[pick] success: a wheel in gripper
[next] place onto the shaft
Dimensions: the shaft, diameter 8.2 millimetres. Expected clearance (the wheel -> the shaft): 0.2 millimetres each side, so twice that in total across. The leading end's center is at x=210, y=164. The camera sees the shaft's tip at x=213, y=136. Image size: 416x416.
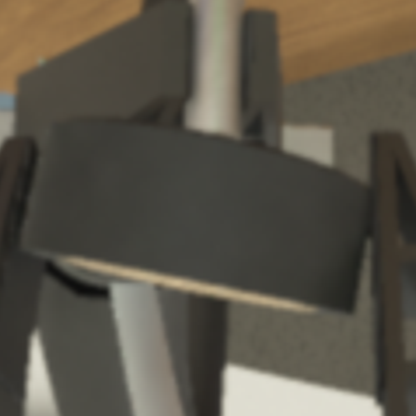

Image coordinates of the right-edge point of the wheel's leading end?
x=372, y=197
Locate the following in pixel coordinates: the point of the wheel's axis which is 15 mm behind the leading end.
x=189, y=268
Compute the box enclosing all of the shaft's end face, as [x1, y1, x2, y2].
[185, 131, 241, 141]
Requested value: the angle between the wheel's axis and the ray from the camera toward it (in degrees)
81°
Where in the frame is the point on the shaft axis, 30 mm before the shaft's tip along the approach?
x=213, y=344
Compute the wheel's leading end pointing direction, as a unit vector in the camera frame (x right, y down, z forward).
[0.16, -0.96, 0.22]
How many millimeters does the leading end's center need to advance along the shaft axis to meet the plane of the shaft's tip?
5 mm
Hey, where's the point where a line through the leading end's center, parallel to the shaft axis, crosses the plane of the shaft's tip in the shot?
x=210, y=133
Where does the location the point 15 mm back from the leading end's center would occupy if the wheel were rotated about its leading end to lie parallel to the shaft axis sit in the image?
x=209, y=270
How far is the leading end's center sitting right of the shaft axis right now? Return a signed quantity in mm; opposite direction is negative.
0
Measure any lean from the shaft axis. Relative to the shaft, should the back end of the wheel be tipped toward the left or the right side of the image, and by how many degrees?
Toward the right side, 11 degrees
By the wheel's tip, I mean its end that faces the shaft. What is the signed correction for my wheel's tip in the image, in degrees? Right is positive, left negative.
-11°
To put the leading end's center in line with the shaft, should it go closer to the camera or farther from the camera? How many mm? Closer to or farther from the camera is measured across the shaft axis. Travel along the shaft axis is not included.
Can't tell exactly from this view: probably between 3 mm closer and 9 mm farther. A closer look or another angle would help.
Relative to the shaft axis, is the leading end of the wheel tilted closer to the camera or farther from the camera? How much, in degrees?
Farther, 1°
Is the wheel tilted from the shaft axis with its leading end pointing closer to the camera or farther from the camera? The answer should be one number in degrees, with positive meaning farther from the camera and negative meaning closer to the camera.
1
